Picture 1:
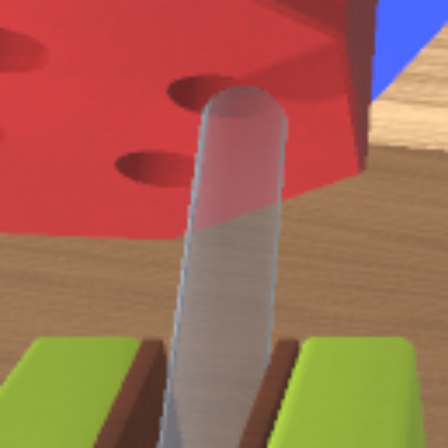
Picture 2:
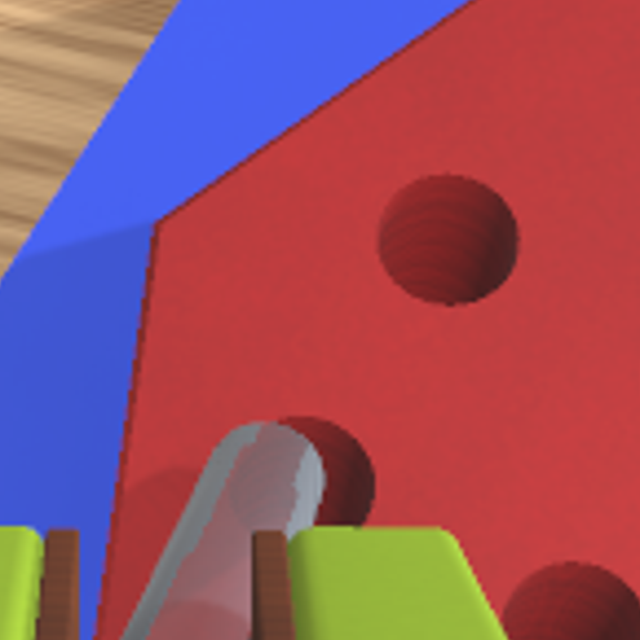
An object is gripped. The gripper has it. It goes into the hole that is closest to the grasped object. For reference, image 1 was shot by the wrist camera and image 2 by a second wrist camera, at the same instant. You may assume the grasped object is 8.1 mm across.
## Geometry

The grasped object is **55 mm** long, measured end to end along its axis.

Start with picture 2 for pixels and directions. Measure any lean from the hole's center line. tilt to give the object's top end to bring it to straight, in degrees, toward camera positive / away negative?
-35°
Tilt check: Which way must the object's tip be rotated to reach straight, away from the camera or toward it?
The tip must be rotated 35° toward the camera.
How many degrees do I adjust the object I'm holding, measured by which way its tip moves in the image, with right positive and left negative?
-4°
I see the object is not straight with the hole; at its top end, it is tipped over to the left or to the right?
It is tipped to the left.
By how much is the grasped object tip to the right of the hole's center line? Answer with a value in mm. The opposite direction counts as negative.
-2.5
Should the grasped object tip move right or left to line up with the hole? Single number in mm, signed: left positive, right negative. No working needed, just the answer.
-2.5
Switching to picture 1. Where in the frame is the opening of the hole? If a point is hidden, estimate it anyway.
(220, 97)
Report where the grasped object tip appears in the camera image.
(244, 118)
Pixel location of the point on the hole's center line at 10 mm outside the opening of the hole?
(212, 191)
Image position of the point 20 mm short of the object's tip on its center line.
(232, 234)
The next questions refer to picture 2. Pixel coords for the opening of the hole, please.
(302, 485)
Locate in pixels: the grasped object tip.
(267, 474)
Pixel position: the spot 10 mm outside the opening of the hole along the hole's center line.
(309, 440)
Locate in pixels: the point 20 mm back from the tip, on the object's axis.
(230, 563)
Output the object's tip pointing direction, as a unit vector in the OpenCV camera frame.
[0.16, -0.29, 0.94]
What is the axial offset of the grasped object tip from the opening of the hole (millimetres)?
2.2
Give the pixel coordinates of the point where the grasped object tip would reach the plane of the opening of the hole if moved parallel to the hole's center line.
(265, 484)
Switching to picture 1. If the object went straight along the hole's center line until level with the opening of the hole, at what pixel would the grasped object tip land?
(246, 97)
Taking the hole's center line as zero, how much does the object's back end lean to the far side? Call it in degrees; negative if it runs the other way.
-35
